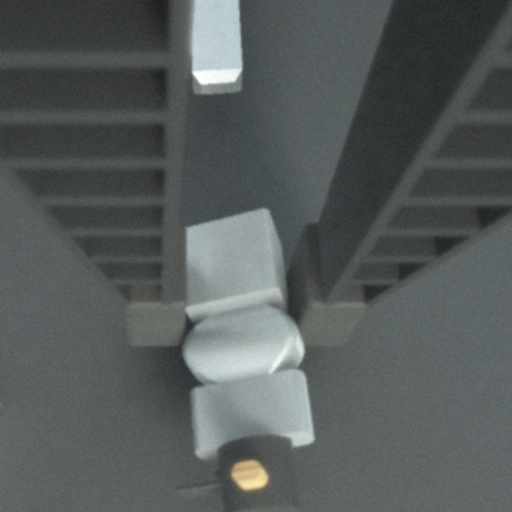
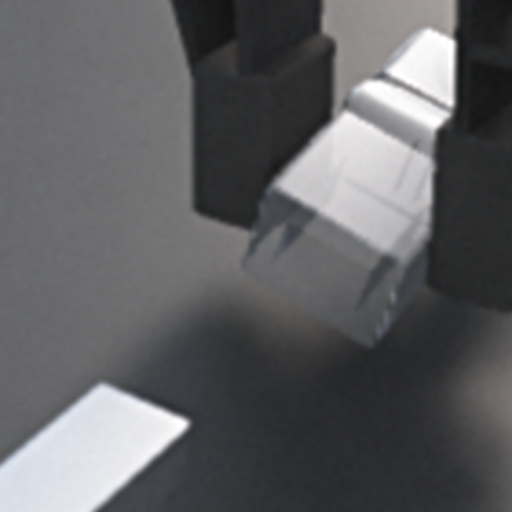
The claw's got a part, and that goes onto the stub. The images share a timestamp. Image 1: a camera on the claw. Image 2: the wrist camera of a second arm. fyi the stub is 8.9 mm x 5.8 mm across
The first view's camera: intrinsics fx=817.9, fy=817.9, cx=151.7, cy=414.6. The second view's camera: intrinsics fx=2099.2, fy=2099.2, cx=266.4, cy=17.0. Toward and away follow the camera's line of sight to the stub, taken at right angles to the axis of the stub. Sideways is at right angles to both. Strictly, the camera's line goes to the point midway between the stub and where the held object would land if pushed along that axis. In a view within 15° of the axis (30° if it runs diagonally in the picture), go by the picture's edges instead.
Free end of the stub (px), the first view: (217, 88)
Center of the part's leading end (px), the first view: (230, 237)
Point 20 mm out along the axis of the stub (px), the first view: (221, 183)
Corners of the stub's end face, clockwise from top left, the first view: (201, 83), (234, 81), (234, 92), (201, 94)
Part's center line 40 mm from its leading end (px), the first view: (255, 456)
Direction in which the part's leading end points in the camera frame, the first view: [-0.06, -0.92, 0.39]
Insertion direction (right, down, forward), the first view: [-0.01, -0.96, 0.30]
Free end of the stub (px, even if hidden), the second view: (152, 422)
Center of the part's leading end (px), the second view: (320, 268)
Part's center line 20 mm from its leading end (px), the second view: (409, 165)
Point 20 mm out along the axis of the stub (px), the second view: (275, 315)
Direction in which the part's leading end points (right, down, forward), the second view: [-0.48, 0.44, -0.76]
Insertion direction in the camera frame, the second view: [-0.52, 0.35, -0.78]
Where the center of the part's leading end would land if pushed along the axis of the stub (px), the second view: (141, 424)
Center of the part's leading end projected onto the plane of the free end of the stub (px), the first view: (223, 90)

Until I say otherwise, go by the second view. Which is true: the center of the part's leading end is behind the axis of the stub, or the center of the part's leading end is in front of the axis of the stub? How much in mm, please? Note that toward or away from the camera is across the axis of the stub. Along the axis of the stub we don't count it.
Behind, 1 mm

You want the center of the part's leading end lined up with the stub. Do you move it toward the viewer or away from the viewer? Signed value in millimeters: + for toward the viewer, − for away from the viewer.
1

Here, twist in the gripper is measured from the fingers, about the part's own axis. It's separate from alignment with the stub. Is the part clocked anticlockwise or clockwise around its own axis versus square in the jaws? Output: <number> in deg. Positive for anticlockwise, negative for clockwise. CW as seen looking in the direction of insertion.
19.2

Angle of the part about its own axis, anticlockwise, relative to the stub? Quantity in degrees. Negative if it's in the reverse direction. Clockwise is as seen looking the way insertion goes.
14.5

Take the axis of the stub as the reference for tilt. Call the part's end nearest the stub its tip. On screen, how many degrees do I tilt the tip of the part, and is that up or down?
5.5°, up

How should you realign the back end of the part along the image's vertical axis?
Tilt it down

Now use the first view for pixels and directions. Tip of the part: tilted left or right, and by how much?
Left by 3.2°

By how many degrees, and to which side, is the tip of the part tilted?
3.2° to the left
